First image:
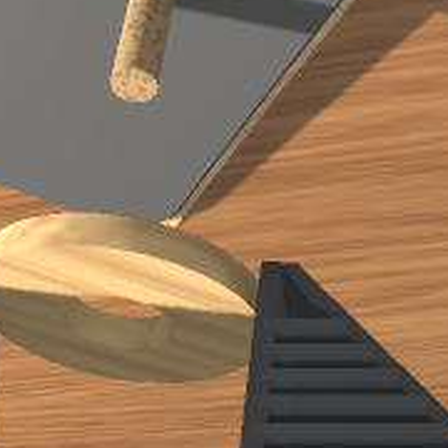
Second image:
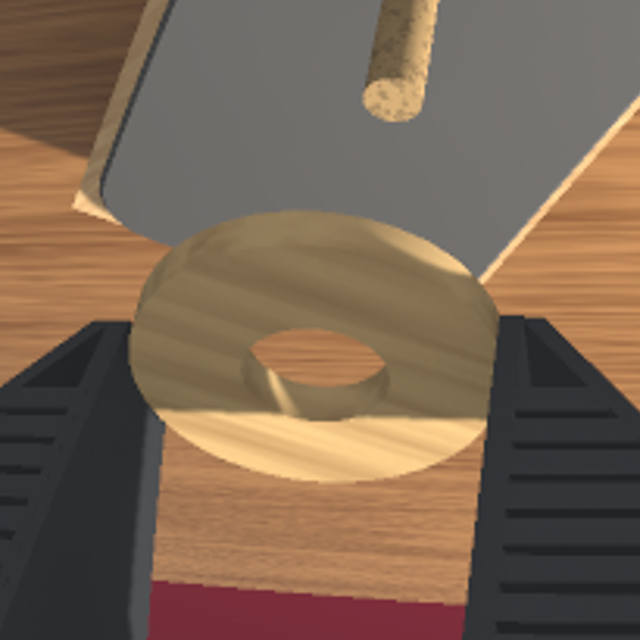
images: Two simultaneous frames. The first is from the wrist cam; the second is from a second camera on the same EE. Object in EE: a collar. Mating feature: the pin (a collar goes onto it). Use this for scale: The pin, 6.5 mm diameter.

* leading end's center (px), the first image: [123, 290]
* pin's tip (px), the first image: [134, 85]
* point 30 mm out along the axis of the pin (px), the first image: [99, 267]
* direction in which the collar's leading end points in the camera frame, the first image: [0.08, -0.88, 0.47]
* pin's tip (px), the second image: [392, 100]
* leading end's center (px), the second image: [319, 341]
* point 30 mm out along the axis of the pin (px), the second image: [356, 326]
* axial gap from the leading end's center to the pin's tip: 32.5 mm
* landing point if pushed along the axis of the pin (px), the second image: [364, 93]
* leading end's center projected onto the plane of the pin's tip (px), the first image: [156, 91]
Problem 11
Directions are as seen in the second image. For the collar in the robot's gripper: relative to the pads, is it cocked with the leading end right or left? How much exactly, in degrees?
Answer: left, 3°
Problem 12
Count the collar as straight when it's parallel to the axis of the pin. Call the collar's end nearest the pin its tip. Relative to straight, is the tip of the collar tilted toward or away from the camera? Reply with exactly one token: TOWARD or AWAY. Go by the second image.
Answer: AWAY
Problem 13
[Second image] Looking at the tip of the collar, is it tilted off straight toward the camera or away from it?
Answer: Away
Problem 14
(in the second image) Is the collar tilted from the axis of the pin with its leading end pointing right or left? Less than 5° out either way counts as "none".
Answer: none
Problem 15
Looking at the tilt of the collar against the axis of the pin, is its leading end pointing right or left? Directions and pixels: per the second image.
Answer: left
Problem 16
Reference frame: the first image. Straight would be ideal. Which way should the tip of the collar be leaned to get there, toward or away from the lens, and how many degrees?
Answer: Away from the lens, 6°
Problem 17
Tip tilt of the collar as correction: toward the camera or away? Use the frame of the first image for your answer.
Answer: As correction, the tip should be tilted 6° away from the camera.
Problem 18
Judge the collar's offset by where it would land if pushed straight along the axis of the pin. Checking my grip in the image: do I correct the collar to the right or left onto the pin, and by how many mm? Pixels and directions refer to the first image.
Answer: Left, 3.2 mm
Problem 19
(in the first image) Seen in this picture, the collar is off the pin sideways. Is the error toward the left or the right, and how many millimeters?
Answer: Toward the right, 3.2 mm
